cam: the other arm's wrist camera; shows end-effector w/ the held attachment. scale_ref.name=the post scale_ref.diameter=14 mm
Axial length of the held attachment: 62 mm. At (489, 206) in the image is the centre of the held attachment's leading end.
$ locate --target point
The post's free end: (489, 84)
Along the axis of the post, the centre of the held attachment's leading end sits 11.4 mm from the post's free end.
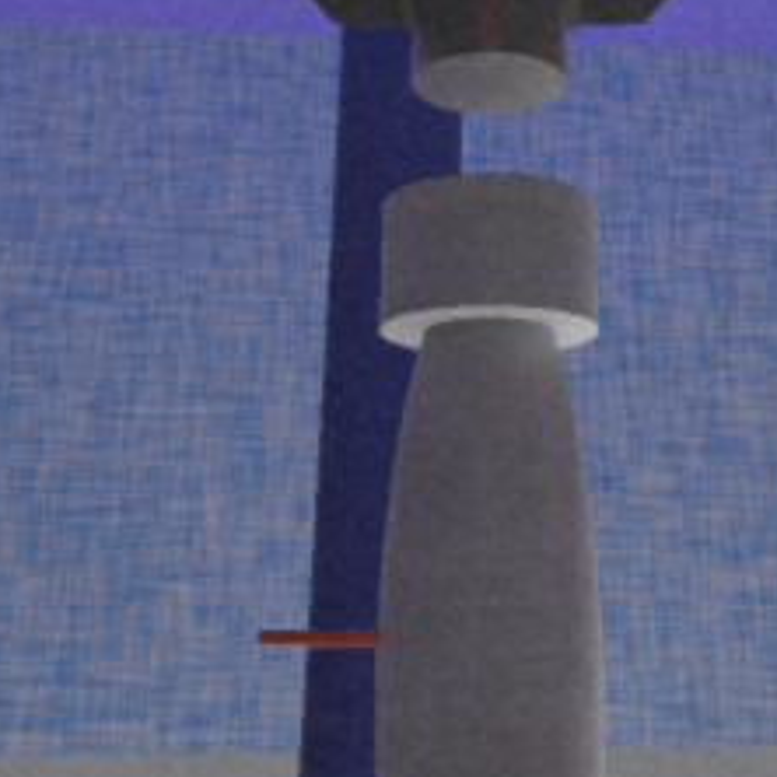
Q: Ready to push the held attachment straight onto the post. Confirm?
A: Yes. It's lined up and straight, so push it straight on.

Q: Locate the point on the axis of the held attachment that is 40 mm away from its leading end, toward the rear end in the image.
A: (489, 713)

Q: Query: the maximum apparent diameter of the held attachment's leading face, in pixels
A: 211 px

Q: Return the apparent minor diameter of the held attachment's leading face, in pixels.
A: 65 px

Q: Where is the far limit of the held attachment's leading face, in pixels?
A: (489, 236)

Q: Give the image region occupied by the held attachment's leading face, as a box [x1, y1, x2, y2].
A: [383, 171, 595, 235]

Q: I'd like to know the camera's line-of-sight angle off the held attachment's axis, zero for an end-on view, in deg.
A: 72.2 deg

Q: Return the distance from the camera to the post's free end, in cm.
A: 12.0 cm

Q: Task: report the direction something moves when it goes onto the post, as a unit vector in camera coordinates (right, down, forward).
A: [0.00, -0.93, 0.38]

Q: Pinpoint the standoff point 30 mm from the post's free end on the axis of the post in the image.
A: (489, 423)

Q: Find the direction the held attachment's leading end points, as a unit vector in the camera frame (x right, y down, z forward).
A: [0.00, -0.93, 0.38]

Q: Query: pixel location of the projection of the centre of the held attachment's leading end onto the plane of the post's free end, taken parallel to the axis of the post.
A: (489, 84)
